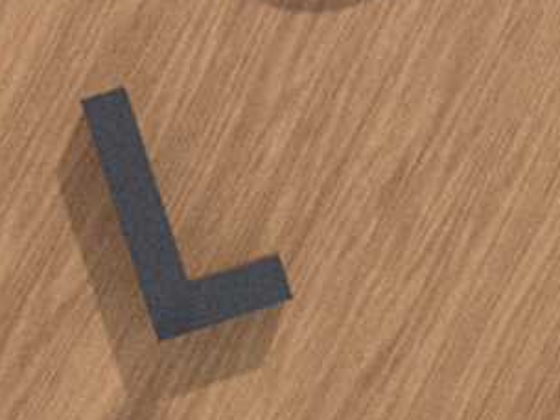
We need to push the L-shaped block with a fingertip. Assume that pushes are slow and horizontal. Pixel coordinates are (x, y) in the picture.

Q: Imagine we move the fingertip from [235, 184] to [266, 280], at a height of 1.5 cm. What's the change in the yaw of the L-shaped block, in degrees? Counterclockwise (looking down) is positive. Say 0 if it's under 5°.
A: -14

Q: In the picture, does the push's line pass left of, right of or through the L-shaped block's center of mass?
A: Right of it

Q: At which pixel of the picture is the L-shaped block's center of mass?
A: [168, 234]
